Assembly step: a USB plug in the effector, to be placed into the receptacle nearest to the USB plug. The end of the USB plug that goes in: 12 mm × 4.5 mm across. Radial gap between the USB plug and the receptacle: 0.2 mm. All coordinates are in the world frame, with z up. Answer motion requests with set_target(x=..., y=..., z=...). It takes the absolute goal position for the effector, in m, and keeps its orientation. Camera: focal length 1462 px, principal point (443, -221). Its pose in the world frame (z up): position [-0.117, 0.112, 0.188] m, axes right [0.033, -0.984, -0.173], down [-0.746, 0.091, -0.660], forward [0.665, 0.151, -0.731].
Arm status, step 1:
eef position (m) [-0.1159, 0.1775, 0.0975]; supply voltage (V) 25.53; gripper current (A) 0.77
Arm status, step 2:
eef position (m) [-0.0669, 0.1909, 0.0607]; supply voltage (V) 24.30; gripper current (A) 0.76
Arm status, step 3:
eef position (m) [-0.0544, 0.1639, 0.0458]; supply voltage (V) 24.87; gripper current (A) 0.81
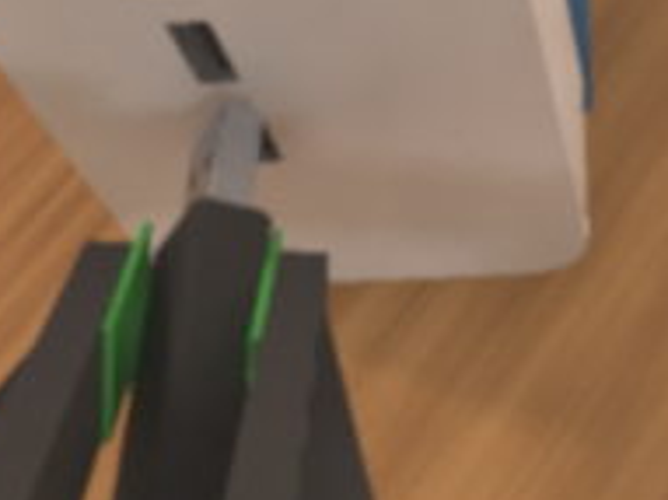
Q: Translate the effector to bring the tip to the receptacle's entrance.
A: set_target(x=-0.0520, y=0.1633, z=0.0395)
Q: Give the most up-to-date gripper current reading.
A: 0.81 A
